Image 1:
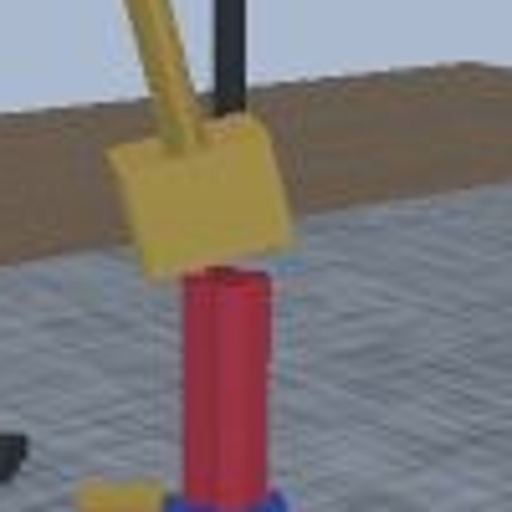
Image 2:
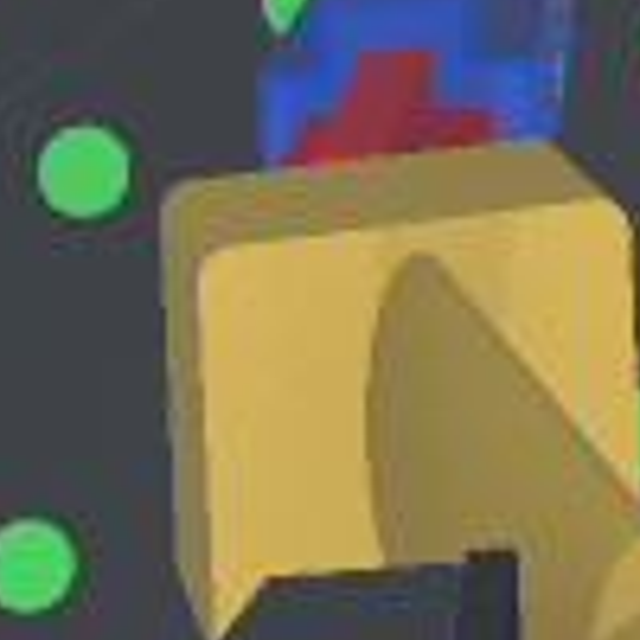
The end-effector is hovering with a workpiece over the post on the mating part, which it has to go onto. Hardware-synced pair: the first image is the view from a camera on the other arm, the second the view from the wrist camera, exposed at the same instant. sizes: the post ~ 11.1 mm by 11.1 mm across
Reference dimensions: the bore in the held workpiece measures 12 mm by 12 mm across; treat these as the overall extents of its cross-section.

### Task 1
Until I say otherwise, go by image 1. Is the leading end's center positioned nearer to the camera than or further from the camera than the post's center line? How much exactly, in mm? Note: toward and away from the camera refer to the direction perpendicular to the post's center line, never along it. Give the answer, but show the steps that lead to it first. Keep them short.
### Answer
Image 1: leading end at [213, 247], post at [225, 275]
Image 2: leading end at [371, 359], post at [351, 269]
Let g be the gap along the axis, d the offset away from image 1's camera, and s the offset to the right in image 1
s ≈ -1.5 mm
In image 1 it looks 3.7 mm out along the axis: 0.97 g + 0.25 d = 3.7
In image 2 it looks 3.6 mm out along the axis: 0.24 g + 0.94 d + 0.26 s = 3.6
Solving: g = 2.9 mm, d = 3.5 mm
Final answer: further, 3.5 mm
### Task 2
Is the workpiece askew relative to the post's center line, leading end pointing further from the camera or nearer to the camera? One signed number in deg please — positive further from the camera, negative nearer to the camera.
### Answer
1
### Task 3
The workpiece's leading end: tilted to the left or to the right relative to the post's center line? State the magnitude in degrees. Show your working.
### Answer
Leading end at [213, 247]
30 mm back along its center line: [153, 24]
If it were straight, that would be at [213, 16]
The difference has a component of 60.2 px to the left
At about 7.95 px/mm, that's 60.2 / 7.95 = 7.6 mm
Its rear end leans asin(7.6 / 30) = 15° that way, so its leading end points to the right
Final answer: right, 15 deg
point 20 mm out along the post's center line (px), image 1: [225, 122]
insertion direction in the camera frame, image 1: [-0.01, 0.97, 0.26]
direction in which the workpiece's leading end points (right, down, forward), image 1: [0.24, 0.93, 0.28]
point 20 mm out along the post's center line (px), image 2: [311, 376]
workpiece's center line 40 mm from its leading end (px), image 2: [551, 624]
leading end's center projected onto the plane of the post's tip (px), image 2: [376, 344]
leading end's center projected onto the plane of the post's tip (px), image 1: [213, 269]
